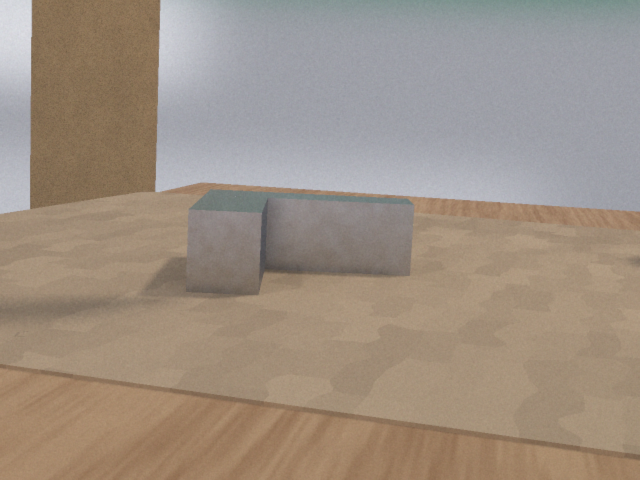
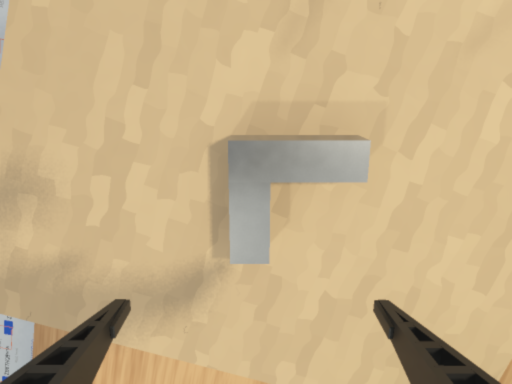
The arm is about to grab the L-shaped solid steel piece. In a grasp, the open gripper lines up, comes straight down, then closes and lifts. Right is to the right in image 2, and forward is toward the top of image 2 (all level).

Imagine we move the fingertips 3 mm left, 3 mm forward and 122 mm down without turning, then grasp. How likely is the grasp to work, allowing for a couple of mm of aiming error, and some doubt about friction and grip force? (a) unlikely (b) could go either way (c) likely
b

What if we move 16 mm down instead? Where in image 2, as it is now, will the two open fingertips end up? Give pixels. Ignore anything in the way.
[142, 284] and [361, 284]

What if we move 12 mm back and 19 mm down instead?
[145, 304] and [357, 305]

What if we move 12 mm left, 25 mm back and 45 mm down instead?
[138, 300] and [321, 300]

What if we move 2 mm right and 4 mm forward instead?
[134, 294] and [378, 295]

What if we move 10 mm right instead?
[155, 304] and [397, 305]

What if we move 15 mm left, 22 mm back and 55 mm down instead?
[137, 285] and [312, 286]

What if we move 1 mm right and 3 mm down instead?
[135, 300] and [373, 301]

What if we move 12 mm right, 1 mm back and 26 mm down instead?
[175, 275] and [382, 276]
